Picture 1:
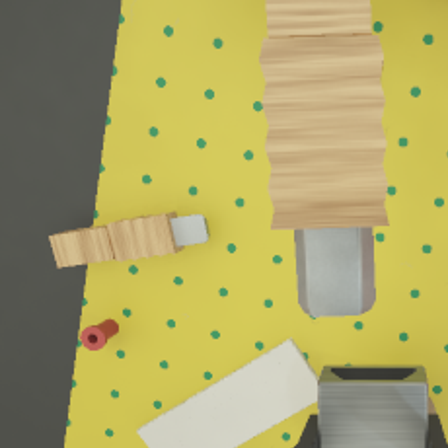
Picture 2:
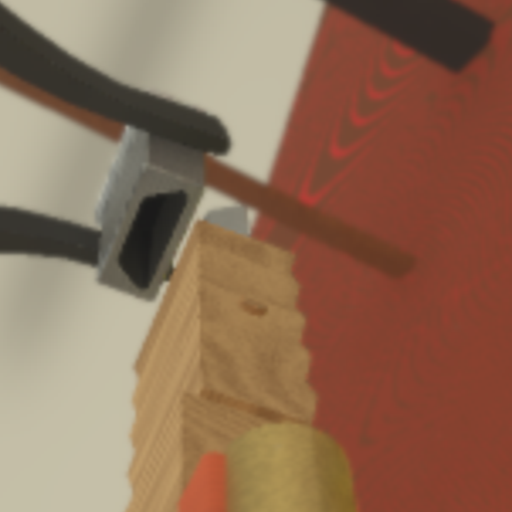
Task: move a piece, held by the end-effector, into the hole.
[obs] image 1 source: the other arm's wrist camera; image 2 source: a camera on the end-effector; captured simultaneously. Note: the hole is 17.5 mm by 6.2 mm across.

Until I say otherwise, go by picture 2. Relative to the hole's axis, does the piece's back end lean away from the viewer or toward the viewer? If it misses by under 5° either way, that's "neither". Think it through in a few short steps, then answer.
If it were straight, the piece would be seen about 29° from end-on
It's seen about 27° from end-on
Its back end leans 29 - 27 = 2° toward the viewer, so its tip points away from the viewer
Answer: neither
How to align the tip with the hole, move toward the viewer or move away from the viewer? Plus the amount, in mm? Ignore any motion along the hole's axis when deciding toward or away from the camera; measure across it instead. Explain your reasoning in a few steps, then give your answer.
Picture 2: tip at [208, 244], hole at [148, 237]
Picture 1: tip at [336, 313], hole at [373, 373]
Let g be the gap along the axis, d the offset away from picture 2's camera, and s the offset to the right in picture 2
s ≈ 8.5 mm
In picture 2 it looks 0.3 mm out along the axis: 0.48 g + 0.88 d - 0.04 s = 0.3
In picture 1 it looks 12.1 mm out along the axis: 0.92 g + 0.13 d + 0.36 s = 12.1
Solving: g = 10.5 mm, d = -5.0 mm
Answer: away, 5.0 mm
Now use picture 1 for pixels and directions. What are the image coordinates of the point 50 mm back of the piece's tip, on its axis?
[324, 59]
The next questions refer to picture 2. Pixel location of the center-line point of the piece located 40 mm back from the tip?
[215, 410]
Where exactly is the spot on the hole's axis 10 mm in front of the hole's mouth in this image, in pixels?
[146, 271]
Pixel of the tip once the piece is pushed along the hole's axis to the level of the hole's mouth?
[207, 208]
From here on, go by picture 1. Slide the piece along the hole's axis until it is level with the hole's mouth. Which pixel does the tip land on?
[337, 362]
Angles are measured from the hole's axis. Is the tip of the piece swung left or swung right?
It's swung right.
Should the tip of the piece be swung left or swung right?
It should be swung left.
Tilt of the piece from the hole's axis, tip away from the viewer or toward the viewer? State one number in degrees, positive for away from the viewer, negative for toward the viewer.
0
